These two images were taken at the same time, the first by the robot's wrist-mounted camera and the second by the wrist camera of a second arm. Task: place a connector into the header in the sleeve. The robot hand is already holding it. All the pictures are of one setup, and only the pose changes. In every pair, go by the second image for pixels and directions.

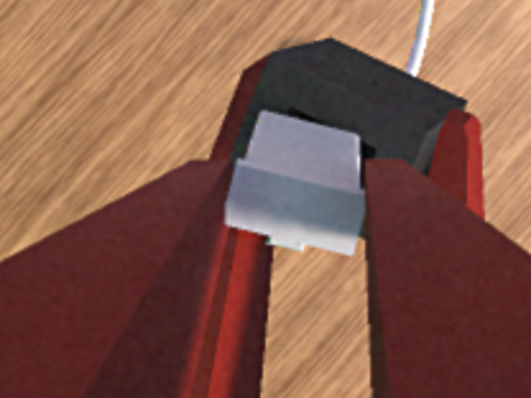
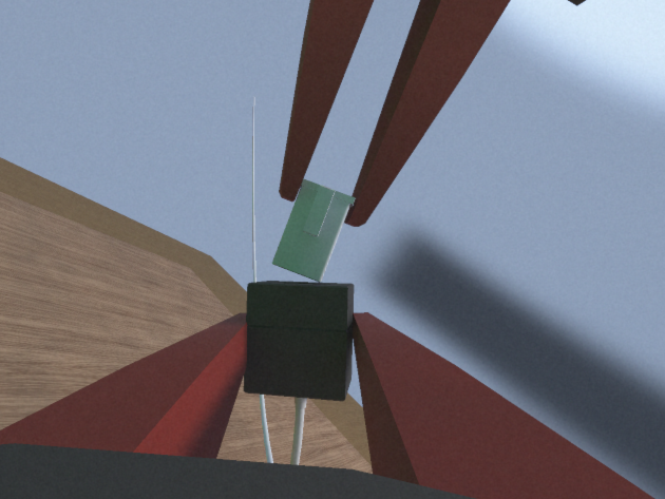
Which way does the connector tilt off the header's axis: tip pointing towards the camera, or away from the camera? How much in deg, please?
Away, 3°
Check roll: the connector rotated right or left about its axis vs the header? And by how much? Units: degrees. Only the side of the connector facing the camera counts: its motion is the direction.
Right, 7°
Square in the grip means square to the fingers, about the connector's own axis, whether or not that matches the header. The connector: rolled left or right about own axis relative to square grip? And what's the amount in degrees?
Left, 15°

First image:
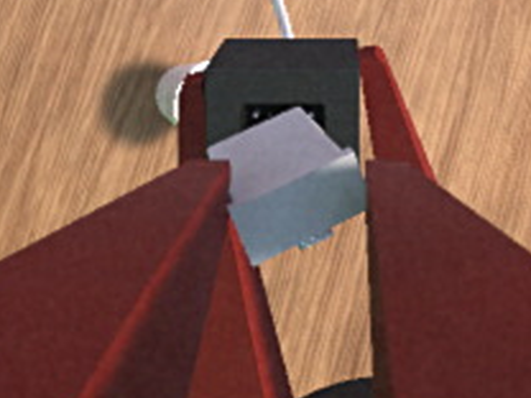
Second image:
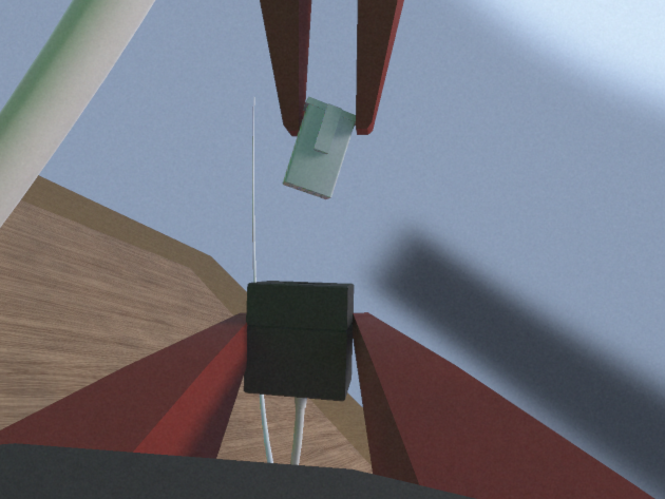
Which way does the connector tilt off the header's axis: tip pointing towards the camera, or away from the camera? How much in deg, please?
Away, 3°
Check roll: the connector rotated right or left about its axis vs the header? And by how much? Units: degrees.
Right, 21°
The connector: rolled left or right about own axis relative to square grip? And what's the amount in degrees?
Right, 21°

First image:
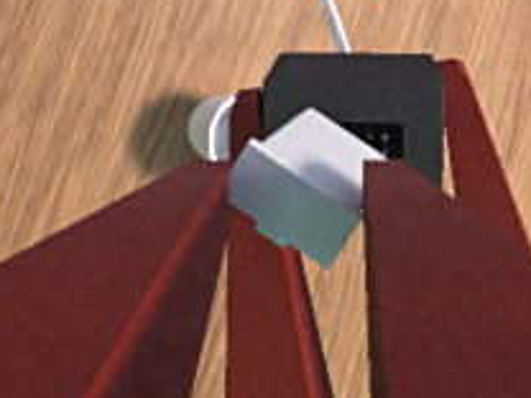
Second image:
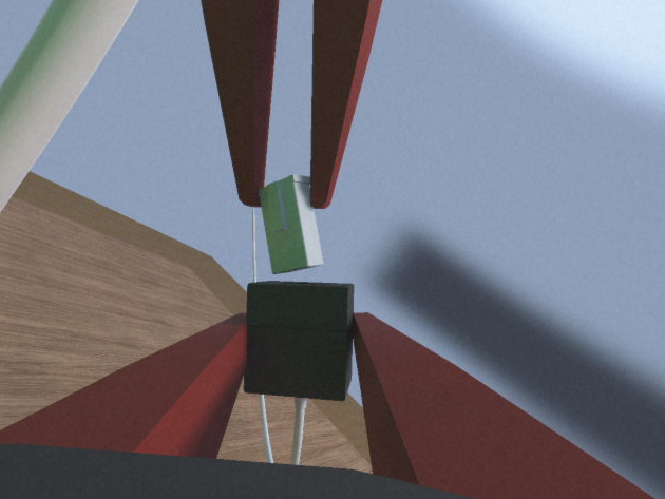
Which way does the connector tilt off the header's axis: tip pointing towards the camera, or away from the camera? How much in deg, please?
Towards, 3°
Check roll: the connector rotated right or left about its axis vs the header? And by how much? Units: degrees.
Left, 31°
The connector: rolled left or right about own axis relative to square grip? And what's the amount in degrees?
Left, 31°

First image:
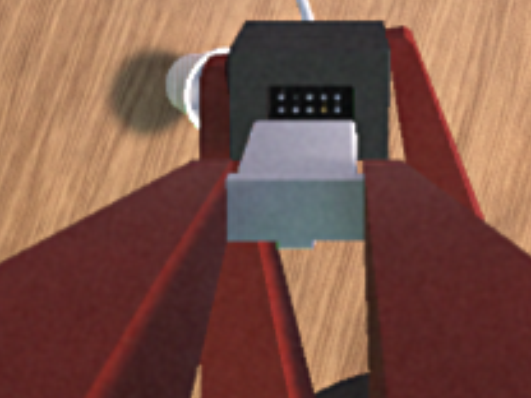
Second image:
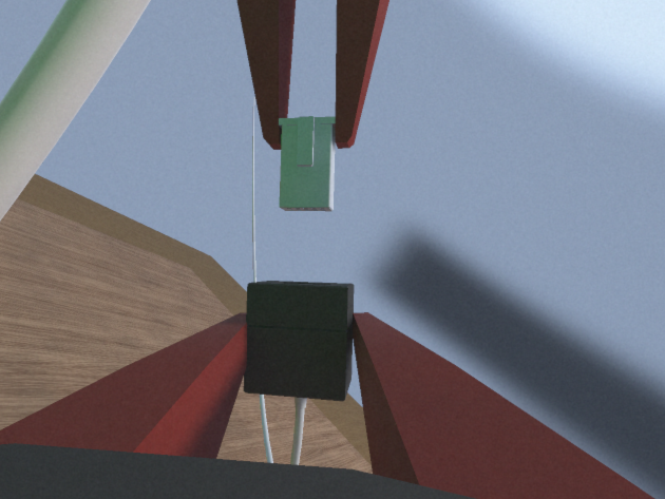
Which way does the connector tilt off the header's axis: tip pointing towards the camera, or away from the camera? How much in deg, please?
0°
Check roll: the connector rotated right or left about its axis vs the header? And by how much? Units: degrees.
0°
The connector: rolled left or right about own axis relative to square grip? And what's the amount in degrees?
0°
